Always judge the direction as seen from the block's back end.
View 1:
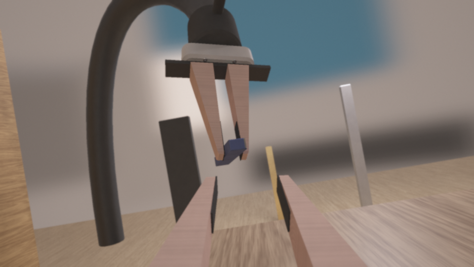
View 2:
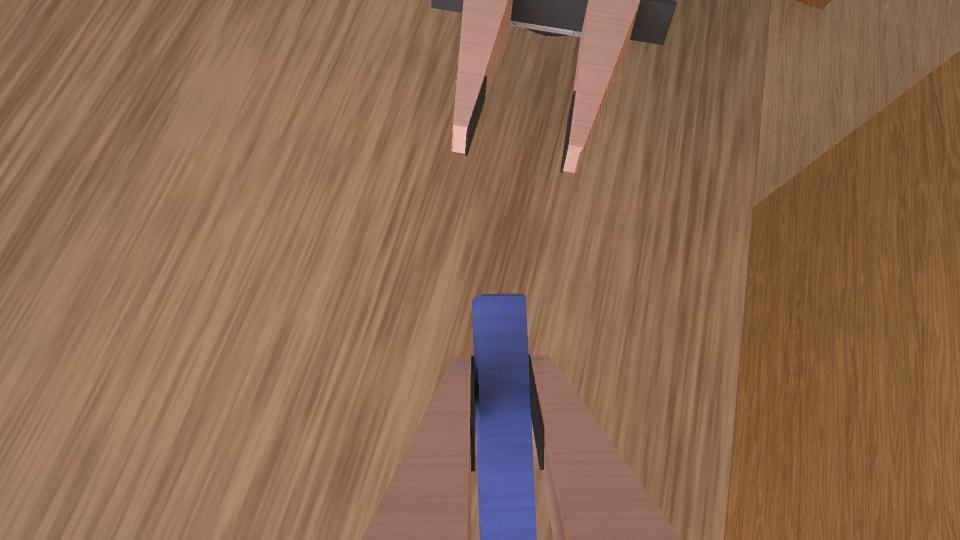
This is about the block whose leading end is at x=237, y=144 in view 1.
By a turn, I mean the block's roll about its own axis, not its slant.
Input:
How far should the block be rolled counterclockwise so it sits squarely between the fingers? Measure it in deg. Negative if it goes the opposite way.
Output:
7.5
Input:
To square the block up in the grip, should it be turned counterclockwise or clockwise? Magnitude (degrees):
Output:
counterclockwise, 7.5 degrees
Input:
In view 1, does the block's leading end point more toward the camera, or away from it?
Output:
toward
